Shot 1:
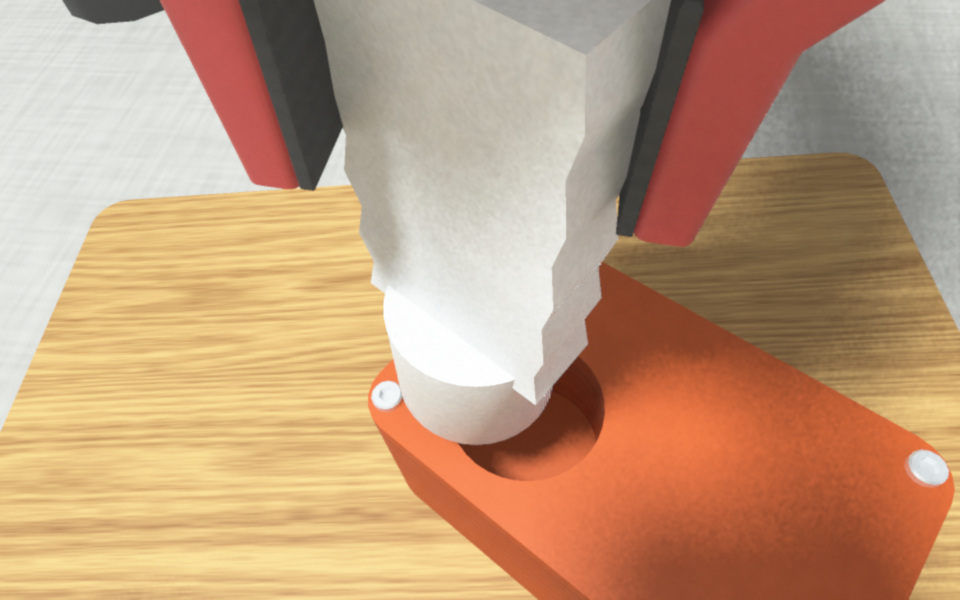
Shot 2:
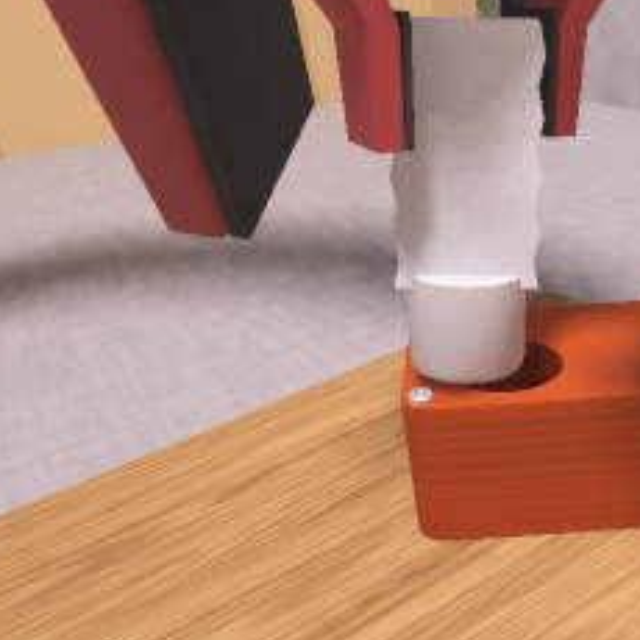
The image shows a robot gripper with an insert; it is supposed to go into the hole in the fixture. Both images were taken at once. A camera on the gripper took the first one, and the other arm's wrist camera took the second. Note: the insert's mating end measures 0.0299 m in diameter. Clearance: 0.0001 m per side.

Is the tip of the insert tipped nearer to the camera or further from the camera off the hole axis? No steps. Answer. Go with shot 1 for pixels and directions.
further
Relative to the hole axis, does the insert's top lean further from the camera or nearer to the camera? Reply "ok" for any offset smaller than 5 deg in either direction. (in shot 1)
ok
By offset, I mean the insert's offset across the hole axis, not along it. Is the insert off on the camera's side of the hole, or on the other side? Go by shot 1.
the other side
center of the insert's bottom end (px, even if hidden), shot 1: (476, 374)
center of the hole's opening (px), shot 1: (525, 404)
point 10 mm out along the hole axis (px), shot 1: (524, 381)
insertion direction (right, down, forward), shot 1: [0.09, 0.56, 0.82]
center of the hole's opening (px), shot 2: (507, 365)
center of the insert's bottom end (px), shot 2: (467, 360)
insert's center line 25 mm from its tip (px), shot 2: (466, 269)
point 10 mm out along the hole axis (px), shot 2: (505, 331)
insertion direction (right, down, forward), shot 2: [0.07, 0.88, 0.48]
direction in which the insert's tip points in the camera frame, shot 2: [-0.01, 0.90, 0.44]
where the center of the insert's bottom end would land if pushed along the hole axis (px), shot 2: (468, 371)
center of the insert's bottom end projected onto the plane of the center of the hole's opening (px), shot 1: (477, 382)
